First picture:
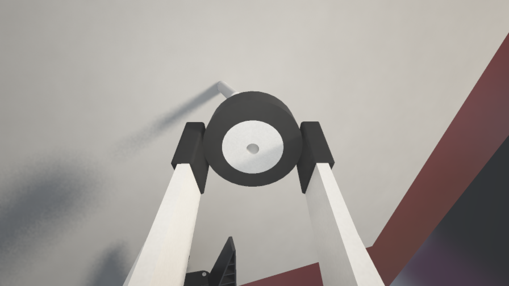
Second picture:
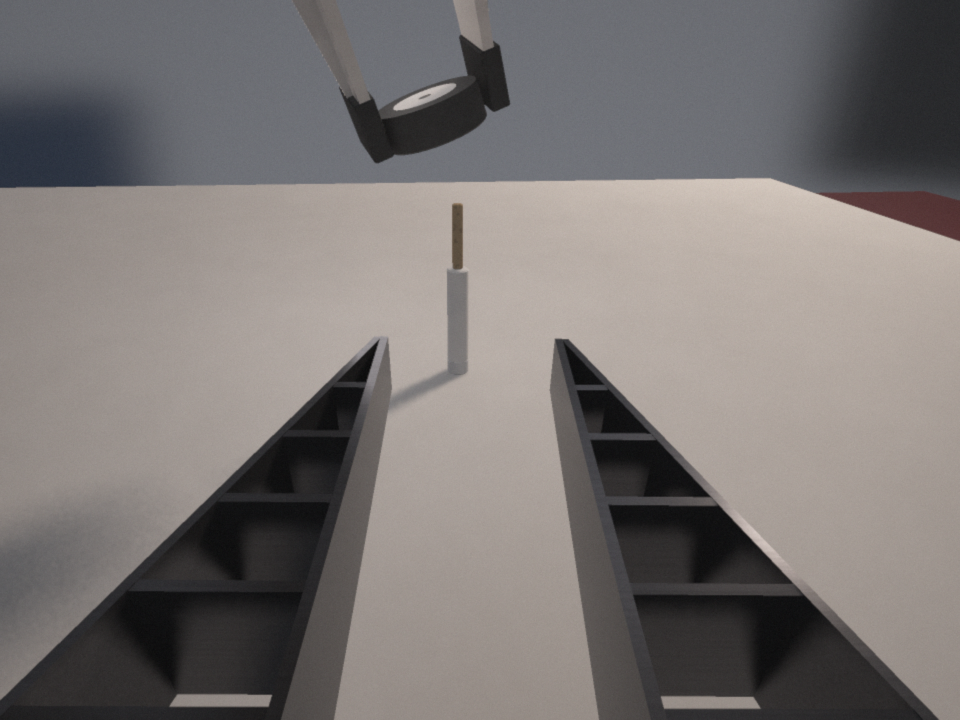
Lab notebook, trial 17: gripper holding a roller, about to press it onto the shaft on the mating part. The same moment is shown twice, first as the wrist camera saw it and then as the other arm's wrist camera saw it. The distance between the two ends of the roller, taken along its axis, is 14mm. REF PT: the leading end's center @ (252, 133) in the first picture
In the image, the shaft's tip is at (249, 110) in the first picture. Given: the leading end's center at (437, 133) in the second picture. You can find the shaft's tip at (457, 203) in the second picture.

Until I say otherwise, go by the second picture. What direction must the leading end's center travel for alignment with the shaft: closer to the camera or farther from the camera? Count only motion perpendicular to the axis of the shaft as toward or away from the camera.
Farther

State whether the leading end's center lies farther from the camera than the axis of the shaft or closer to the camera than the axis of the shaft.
Closer

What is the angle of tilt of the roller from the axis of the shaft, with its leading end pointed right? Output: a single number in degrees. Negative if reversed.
19

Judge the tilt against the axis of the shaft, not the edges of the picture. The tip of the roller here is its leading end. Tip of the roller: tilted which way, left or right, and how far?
19° to the right

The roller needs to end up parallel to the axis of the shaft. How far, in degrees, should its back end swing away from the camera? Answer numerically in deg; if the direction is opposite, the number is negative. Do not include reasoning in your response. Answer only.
7

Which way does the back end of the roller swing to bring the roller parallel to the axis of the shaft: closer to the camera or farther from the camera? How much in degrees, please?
Farther, 7°
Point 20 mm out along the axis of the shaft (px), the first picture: (262, 121)
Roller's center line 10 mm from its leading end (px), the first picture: (252, 144)
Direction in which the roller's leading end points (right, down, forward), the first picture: [0.00, -0.50, 0.87]
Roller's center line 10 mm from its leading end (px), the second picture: (428, 108)
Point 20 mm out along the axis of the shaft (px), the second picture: (457, 154)
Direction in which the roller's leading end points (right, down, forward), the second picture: [0.31, 0.78, 0.54]
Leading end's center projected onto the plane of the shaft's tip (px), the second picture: (438, 206)
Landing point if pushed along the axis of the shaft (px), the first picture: (236, 115)

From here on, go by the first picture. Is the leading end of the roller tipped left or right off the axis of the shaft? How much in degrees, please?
Right, 20°

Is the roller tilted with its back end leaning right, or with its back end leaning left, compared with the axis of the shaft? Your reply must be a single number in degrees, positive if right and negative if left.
-20
